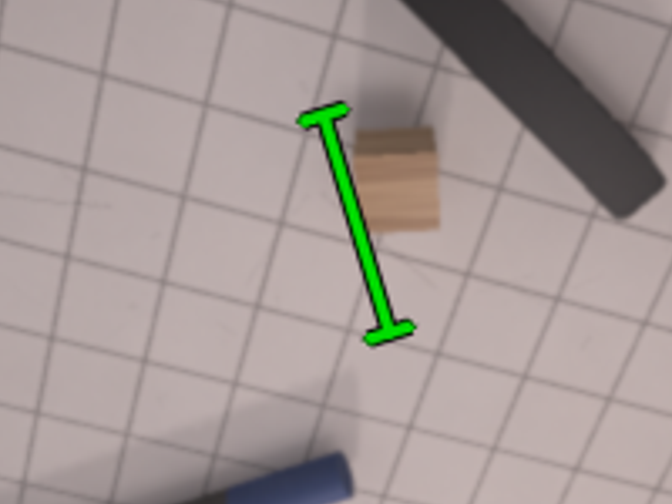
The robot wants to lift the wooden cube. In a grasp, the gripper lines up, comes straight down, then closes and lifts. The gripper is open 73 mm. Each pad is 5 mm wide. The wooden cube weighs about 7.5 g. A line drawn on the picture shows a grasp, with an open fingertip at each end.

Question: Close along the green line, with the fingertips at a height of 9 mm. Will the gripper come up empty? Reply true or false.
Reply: true
